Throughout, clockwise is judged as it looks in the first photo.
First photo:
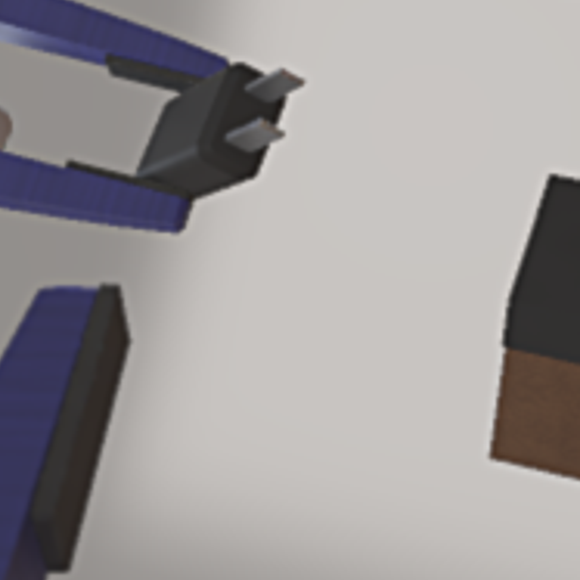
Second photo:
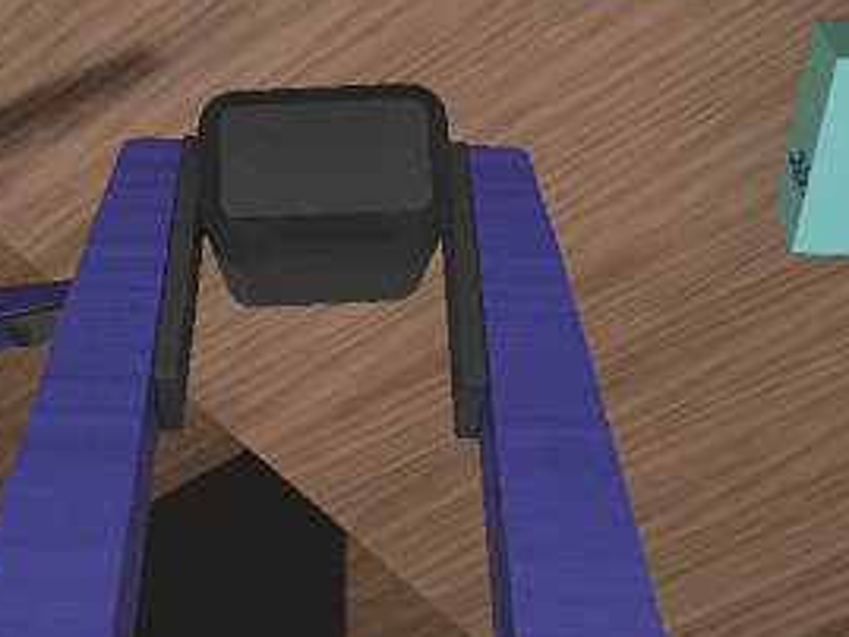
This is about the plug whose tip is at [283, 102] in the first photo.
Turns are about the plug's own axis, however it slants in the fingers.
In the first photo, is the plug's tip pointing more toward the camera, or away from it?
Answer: Toward
